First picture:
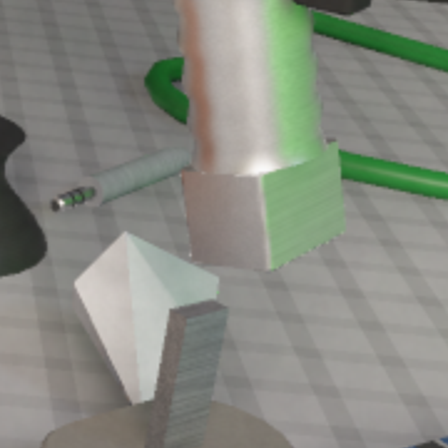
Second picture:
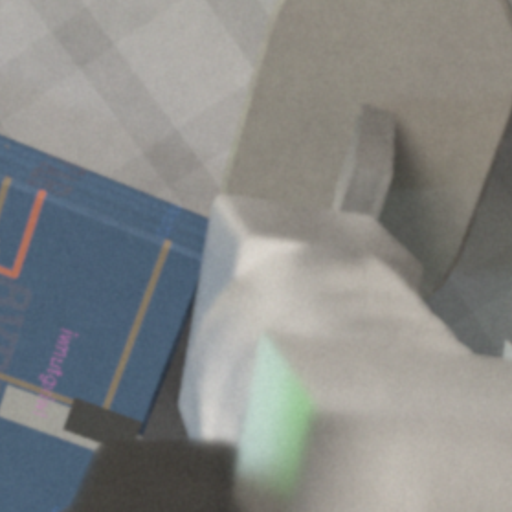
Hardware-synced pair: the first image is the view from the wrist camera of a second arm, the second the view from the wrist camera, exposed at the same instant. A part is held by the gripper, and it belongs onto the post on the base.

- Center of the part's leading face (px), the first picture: (269, 247)
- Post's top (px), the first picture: (199, 308)
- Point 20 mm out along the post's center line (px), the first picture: (224, 174)
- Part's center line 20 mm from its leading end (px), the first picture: (253, 107)
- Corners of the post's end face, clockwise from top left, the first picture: (169, 309), (211, 298), (229, 308), (187, 318)
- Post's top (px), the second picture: (358, 215)
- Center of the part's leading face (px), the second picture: (276, 315)
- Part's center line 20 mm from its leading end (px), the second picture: (332, 404)
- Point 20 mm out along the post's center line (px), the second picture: (348, 301)
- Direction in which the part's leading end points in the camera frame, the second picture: [-0.30, -0.35, 0.89]
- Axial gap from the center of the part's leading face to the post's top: 9.8 mm
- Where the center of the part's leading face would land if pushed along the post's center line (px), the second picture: (286, 272)
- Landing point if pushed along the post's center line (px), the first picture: (256, 311)
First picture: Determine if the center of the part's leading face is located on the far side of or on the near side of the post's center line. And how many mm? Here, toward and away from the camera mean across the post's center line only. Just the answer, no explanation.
Far side, 2.9 mm
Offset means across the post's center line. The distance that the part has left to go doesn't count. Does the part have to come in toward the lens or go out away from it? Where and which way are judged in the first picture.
in
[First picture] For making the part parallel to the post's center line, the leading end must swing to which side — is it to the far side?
Yes
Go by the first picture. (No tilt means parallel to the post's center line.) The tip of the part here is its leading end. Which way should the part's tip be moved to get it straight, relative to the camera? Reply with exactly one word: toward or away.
away
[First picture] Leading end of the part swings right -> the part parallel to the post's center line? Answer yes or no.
No
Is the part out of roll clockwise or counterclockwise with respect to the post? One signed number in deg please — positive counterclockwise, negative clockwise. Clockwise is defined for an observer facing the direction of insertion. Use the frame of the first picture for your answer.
6
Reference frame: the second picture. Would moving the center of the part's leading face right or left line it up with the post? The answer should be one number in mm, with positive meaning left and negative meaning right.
-5.3
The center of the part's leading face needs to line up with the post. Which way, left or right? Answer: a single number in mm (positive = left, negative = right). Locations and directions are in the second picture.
-5.3
